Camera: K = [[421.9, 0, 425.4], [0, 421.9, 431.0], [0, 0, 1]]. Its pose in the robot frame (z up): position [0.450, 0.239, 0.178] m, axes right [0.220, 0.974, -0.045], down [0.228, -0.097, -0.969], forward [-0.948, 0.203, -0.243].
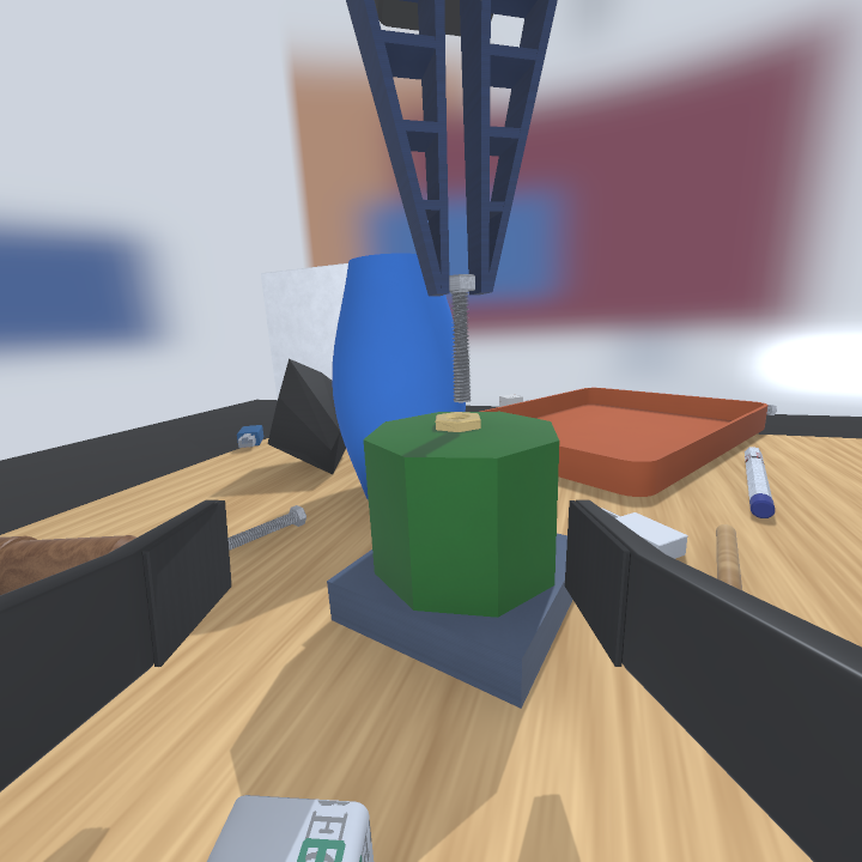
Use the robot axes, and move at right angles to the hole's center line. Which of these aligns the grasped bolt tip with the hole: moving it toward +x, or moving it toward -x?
-x
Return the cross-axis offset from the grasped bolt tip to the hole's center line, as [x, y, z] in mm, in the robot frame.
[-4.8, -0.3, 0.0]
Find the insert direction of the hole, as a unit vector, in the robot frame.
[0.00, 0.00, -1.00]
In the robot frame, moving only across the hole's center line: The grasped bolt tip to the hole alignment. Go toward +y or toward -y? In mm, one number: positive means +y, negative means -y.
-0.3
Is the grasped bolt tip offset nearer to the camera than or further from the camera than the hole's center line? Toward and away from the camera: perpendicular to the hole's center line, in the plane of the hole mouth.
Nearer
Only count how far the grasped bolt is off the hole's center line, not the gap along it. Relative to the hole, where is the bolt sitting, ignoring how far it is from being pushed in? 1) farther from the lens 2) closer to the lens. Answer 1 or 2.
2
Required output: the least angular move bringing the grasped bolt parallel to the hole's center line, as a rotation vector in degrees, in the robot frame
[0, 0, 0]
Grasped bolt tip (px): [462, 401]
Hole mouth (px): [457, 416]
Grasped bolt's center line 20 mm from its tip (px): [460, 338]
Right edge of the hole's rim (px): [467, 416]
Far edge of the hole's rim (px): [457, 414]
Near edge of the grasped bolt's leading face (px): [462, 402]
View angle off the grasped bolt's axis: 80°
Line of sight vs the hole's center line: 78°
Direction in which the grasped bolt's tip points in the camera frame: [0.05, 0.97, 0.24]
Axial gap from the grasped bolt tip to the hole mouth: 6.1 mm
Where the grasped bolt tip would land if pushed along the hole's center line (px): [462, 419]
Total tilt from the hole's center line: 0°
